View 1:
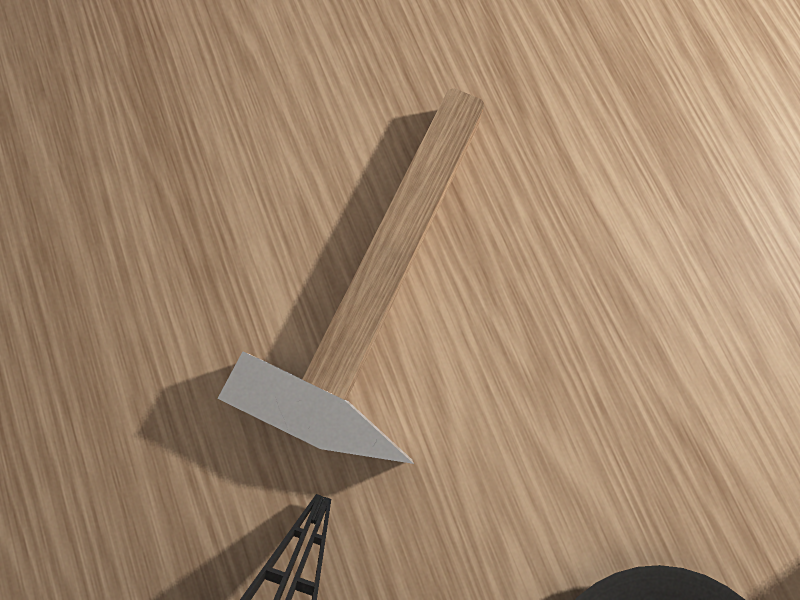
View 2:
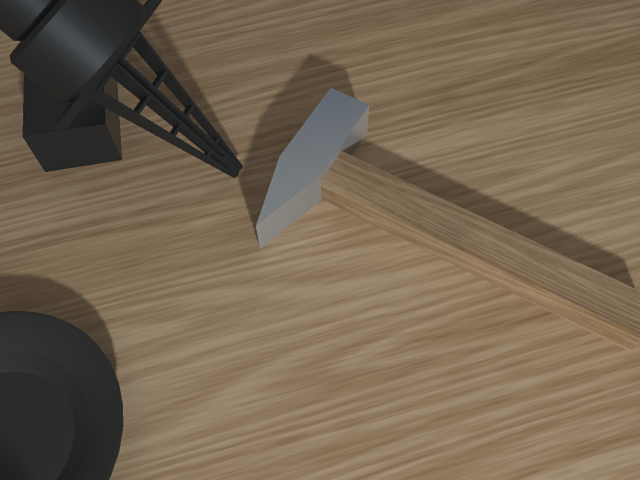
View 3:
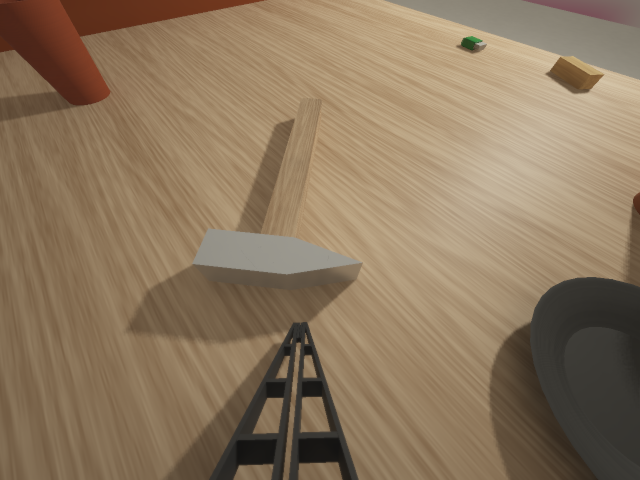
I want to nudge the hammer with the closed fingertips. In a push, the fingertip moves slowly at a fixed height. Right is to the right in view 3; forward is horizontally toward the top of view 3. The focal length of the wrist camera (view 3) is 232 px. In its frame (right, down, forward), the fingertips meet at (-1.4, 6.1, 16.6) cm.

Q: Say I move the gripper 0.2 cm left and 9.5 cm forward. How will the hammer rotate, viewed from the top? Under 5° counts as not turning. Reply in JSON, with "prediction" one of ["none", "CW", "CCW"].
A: {"prediction": "CCW"}
